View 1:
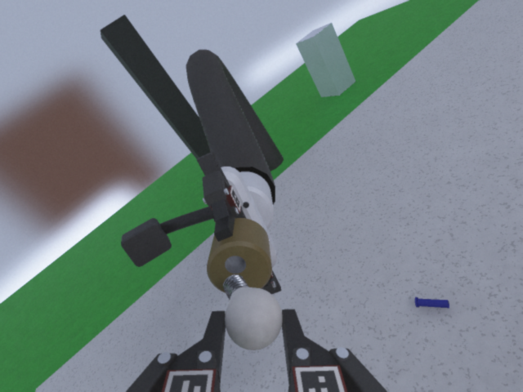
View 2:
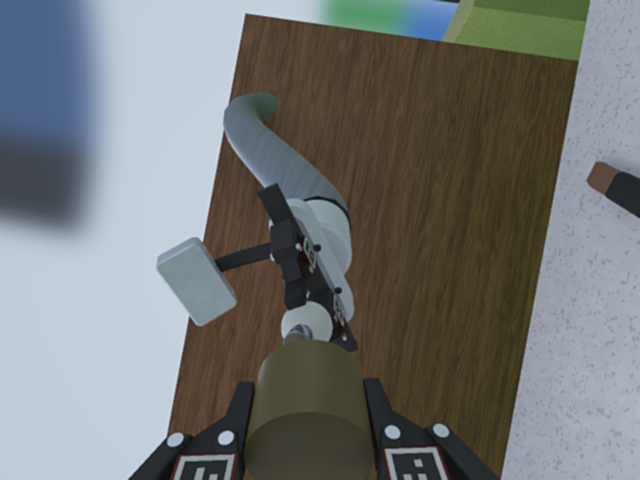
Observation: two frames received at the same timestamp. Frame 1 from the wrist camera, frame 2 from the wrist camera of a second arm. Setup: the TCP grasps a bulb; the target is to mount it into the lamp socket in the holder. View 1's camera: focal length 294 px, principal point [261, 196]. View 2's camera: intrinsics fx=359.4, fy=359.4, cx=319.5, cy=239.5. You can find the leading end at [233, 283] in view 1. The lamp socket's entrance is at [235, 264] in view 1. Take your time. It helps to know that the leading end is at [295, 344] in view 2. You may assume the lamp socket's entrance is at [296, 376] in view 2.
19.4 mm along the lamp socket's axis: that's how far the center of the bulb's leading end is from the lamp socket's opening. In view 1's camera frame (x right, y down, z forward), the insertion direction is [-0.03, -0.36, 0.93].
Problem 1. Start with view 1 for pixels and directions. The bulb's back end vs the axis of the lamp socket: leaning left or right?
Right
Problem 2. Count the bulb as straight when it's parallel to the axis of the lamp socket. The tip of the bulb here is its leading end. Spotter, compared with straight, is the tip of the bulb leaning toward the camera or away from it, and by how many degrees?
Away from the camera, 3°
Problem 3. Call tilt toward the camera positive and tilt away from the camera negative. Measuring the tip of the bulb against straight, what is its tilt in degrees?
-3°
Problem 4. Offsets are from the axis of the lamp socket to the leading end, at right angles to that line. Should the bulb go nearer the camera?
No
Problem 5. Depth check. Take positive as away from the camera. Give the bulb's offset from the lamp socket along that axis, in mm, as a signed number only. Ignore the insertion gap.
-1
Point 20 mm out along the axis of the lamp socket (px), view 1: [233, 286]
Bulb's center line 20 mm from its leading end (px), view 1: [247, 307]
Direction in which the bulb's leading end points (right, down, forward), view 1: [-0.42, -0.33, 0.85]
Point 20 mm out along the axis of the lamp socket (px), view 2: [299, 342]
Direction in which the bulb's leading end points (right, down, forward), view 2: [-0.15, 0.04, -0.99]
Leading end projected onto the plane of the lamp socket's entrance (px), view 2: [293, 377]
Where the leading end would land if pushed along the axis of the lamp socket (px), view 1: [235, 262]
